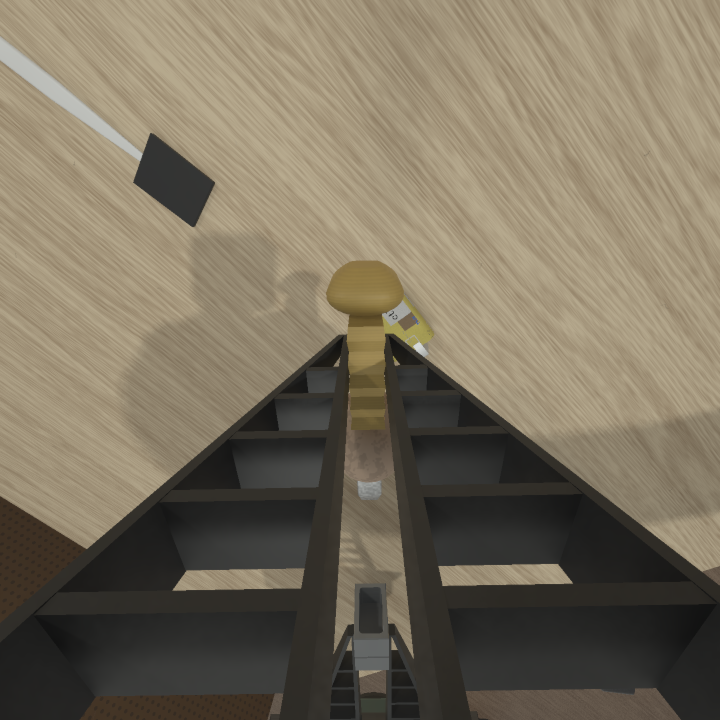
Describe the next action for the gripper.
It's lined up and straight, so guide it straight in.
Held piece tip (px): (369, 486)
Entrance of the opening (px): (370, 609)
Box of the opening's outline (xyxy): [358, 587, 383, 633]
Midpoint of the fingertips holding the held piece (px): (366, 341)
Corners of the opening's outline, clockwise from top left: (359, 587), (381, 587), (383, 633), (358, 633)
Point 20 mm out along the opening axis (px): (369, 578)
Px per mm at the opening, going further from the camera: 2.4
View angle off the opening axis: 30°
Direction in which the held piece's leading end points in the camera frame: [0.02, 0.91, 0.42]
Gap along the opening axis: 70 mm
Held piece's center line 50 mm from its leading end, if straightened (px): (366, 355)
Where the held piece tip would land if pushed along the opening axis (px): (372, 609)
